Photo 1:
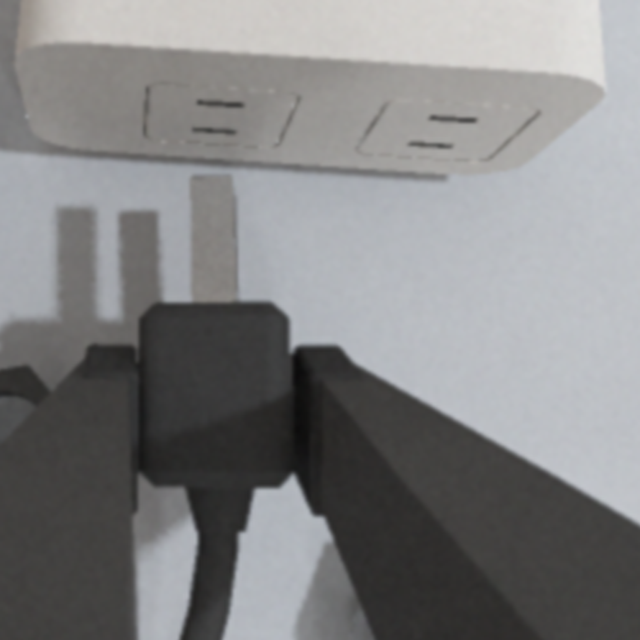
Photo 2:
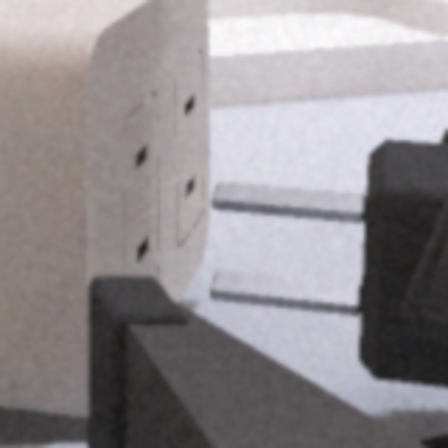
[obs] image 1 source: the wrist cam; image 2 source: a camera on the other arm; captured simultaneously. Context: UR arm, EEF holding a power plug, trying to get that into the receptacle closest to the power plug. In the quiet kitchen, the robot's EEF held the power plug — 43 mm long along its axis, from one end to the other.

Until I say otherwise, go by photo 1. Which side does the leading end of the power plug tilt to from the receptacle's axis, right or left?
Left
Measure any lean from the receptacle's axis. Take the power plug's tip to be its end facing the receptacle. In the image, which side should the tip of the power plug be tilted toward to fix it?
Right
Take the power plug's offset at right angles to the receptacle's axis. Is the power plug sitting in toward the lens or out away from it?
out
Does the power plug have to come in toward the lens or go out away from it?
in
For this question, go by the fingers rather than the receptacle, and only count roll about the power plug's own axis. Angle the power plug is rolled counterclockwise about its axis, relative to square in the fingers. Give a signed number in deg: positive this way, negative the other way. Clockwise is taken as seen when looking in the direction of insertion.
+7.8
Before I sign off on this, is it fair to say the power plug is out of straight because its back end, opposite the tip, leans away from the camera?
Yes
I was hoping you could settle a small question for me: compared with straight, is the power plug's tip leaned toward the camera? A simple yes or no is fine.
Yes
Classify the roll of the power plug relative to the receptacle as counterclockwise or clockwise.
Counterclockwise
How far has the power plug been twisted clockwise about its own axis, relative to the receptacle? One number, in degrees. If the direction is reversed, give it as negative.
-7.4
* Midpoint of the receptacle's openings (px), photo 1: [217, 117]
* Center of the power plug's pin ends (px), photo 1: [213, 185]
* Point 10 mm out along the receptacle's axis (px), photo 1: [214, 181]
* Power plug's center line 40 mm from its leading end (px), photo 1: [219, 460]
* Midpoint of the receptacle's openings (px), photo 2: [142, 203]
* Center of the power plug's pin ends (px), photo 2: [213, 240]
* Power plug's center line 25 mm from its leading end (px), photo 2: [413, 259]
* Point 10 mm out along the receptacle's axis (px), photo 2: [217, 208]
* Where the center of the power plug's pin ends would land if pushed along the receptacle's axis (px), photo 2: [142, 234]
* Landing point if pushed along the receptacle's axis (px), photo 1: [216, 126]
